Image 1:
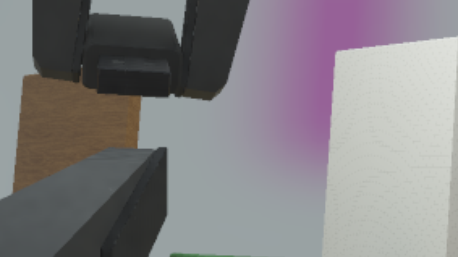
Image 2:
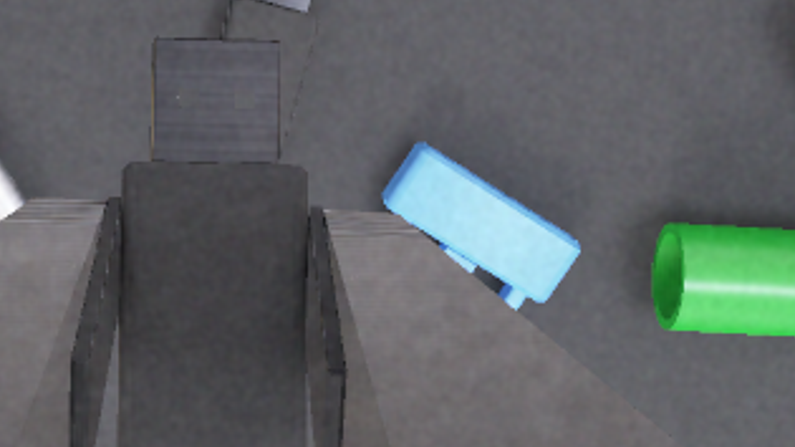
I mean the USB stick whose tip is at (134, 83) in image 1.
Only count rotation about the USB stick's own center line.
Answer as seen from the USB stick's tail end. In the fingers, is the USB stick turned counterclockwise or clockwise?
clockwise
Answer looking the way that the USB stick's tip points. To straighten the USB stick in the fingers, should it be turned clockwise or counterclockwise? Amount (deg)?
counterclockwise, 4°
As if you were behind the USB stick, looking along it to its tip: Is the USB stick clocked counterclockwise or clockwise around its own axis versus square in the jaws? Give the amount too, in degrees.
clockwise, 4°
